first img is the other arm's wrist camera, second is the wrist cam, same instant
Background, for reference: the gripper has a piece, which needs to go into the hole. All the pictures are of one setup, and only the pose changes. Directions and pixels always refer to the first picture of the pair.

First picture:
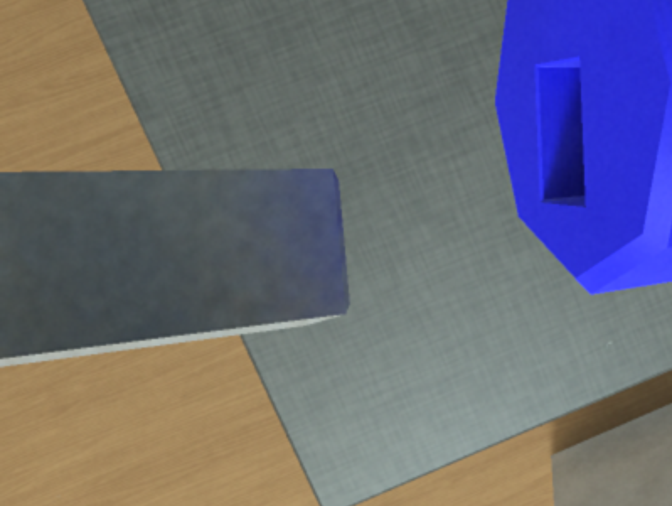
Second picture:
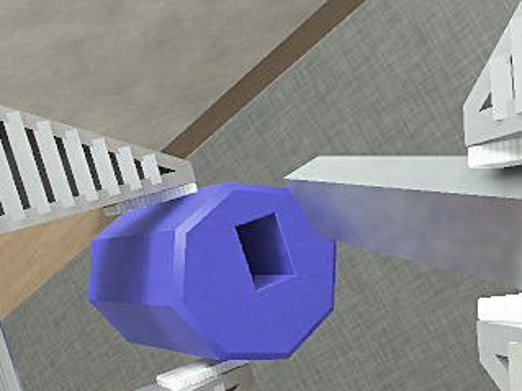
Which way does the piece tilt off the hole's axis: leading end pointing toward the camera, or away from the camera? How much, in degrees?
away, 12°
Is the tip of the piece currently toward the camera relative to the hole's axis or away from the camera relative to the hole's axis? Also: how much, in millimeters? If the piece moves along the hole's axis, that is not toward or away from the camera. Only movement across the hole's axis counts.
away, 4.1 mm

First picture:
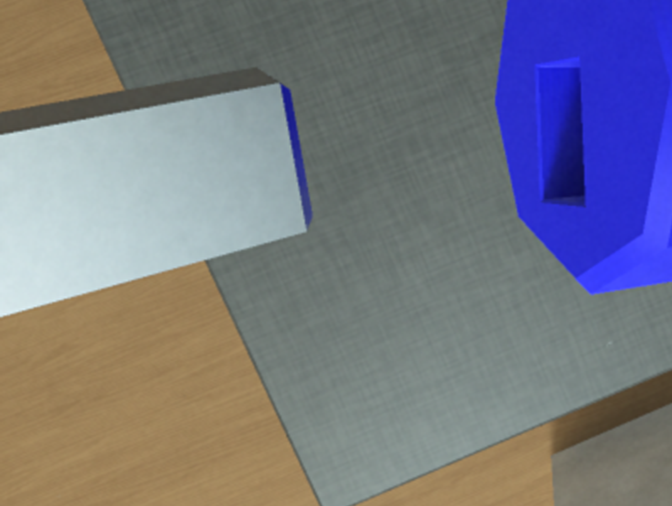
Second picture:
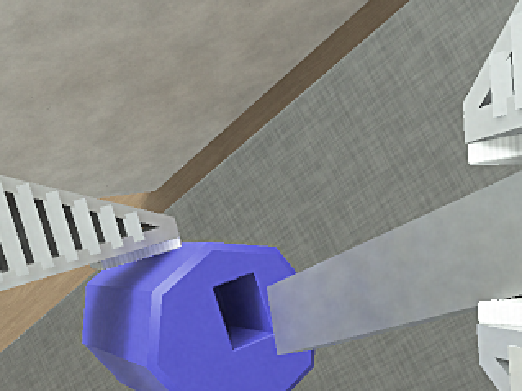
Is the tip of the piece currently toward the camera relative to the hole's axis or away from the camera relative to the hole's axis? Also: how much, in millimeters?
toward, 0.5 mm
